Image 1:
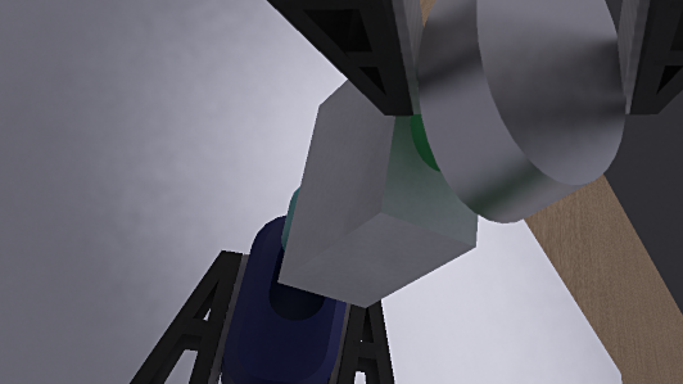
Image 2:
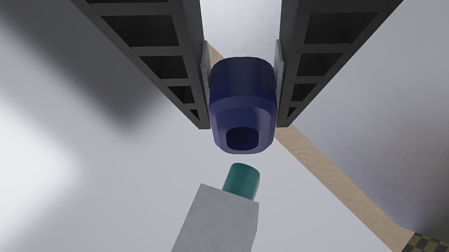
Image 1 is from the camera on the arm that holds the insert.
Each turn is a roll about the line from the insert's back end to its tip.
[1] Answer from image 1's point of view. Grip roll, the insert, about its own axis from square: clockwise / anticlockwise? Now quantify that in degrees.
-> Clockwise, 2 degrees
